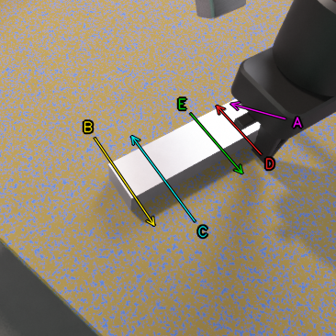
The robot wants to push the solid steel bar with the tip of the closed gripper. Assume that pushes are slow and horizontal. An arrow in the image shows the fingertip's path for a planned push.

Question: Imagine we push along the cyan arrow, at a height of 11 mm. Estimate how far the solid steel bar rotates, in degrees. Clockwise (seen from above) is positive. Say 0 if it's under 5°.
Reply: 41
